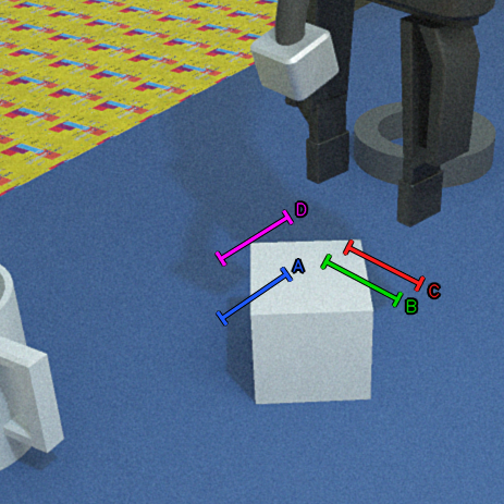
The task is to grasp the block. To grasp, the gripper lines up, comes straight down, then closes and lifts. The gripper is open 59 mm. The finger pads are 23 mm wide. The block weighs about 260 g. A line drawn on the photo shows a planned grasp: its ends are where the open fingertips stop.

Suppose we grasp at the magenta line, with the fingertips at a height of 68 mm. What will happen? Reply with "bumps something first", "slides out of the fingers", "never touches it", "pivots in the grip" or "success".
never touches it
